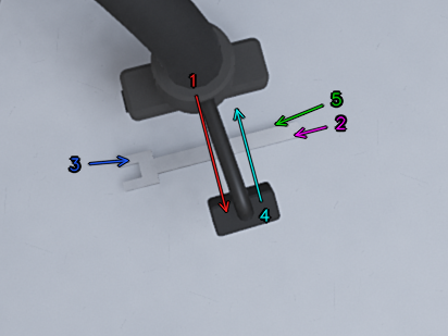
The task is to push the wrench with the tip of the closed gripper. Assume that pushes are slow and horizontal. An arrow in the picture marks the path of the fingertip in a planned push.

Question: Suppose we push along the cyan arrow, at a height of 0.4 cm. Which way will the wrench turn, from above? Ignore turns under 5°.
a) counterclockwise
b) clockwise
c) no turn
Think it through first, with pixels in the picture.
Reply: The push goes from [261, 201] to [236, 109].
In the picture, it goes mostly up.
The center of mass is at [202, 154].
The push's line passes right of the center of mass.
Pushing up, right of the center of mass, turns it counterclockwise.
Answer: a
